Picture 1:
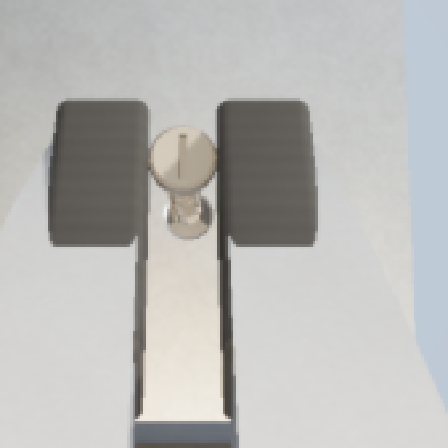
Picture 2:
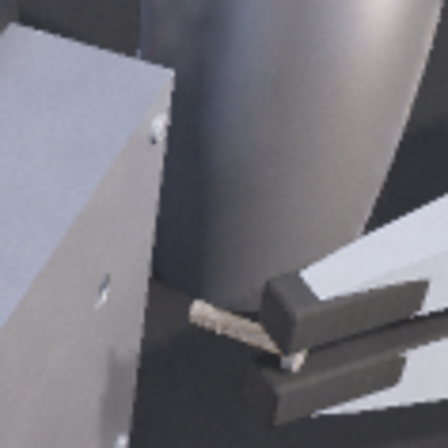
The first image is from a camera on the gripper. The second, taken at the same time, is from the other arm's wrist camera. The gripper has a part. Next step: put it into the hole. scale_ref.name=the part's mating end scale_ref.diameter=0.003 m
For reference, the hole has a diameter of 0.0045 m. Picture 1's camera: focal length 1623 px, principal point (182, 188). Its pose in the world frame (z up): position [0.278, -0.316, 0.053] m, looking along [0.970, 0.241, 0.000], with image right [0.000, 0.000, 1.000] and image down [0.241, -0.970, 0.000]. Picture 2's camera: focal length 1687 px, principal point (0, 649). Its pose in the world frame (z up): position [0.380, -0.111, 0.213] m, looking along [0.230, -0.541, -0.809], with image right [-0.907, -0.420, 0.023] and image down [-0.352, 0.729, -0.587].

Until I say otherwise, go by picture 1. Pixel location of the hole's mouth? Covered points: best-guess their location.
(188, 215)

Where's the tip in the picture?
(186, 210)

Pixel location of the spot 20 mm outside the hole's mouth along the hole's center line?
(189, 164)

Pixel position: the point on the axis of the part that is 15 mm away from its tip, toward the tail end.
(183, 161)

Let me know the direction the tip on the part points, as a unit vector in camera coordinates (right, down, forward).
[0.02, 0.29, 0.96]

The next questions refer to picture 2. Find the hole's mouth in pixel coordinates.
(102, 291)

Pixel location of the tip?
(192, 310)

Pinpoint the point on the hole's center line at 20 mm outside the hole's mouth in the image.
(238, 336)

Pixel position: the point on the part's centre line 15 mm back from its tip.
(293, 349)

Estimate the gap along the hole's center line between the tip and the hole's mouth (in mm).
12.5 mm

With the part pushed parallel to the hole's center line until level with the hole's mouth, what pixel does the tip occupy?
(109, 282)

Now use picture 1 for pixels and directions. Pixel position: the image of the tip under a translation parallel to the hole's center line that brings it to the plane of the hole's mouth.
(186, 238)

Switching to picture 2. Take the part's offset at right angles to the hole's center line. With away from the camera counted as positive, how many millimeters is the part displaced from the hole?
1.9 mm

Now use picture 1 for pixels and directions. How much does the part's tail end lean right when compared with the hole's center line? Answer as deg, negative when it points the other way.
-1

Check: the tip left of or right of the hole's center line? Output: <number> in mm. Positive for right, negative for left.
-0.3
